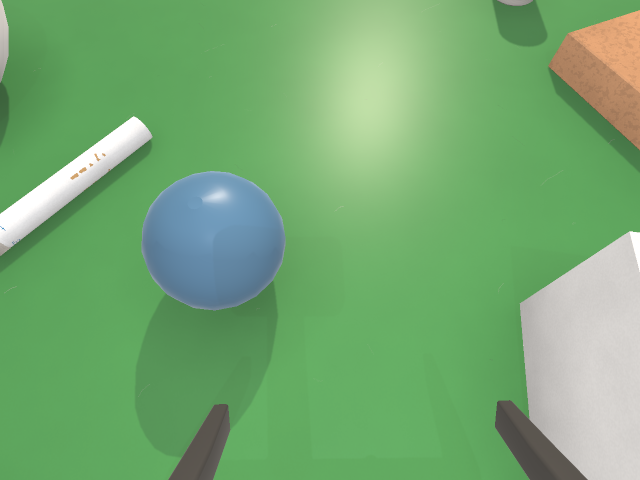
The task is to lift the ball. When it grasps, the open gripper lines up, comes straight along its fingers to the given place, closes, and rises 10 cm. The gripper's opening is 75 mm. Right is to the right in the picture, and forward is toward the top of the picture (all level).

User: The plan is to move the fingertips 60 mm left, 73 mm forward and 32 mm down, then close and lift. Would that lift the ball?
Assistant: Yes

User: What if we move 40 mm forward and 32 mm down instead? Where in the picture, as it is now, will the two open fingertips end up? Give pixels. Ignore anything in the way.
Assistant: (259, 311) and (441, 308)

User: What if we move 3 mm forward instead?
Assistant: (230, 406) and (493, 403)

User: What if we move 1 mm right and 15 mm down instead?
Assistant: (242, 419) and (478, 416)

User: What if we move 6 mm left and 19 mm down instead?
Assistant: (225, 419) and (454, 416)

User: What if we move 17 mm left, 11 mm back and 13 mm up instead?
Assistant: (139, 468) and (455, 464)
